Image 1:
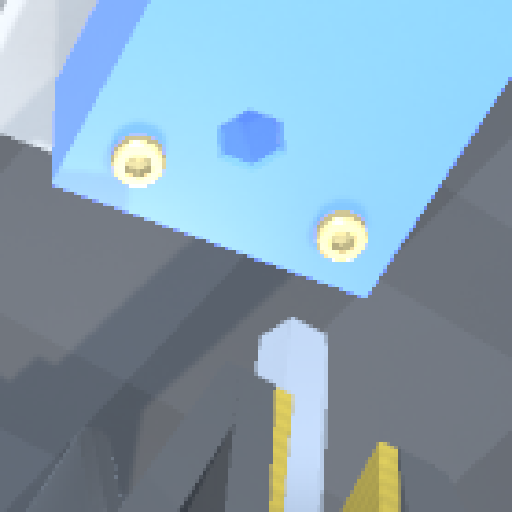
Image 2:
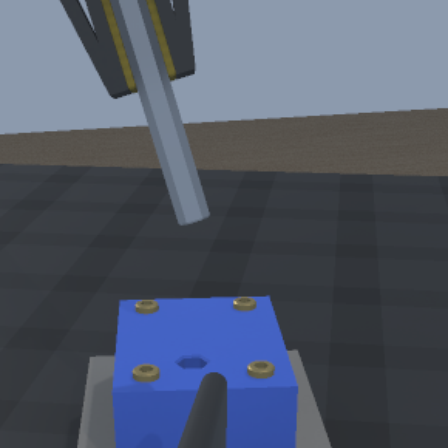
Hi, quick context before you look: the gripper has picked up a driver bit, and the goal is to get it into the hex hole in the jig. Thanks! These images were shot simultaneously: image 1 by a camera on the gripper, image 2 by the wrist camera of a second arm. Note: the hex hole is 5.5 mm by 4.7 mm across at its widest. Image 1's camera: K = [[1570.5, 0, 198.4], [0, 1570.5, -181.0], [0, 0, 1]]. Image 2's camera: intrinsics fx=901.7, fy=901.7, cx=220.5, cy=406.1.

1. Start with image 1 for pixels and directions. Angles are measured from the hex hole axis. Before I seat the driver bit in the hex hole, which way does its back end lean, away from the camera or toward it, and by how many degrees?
Toward the camera, by 19 degrees.

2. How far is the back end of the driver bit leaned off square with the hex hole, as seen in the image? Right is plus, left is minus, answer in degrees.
-6°

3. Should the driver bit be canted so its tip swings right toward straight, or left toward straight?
Left

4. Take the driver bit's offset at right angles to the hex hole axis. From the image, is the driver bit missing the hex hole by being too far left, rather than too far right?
No

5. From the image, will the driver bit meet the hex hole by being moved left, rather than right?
Yes
